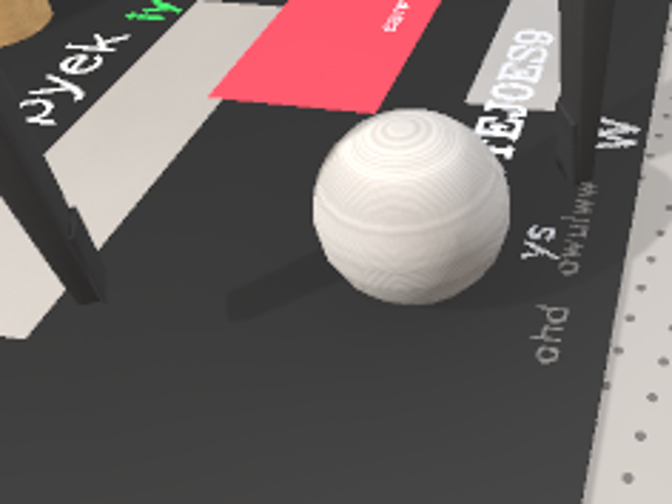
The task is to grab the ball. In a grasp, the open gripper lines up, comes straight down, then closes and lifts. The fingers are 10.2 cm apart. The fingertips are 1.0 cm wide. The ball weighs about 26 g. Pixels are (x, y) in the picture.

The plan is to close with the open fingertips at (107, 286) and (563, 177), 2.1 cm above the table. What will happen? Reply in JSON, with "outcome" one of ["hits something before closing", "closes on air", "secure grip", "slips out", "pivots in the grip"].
{"outcome": "secure grip"}
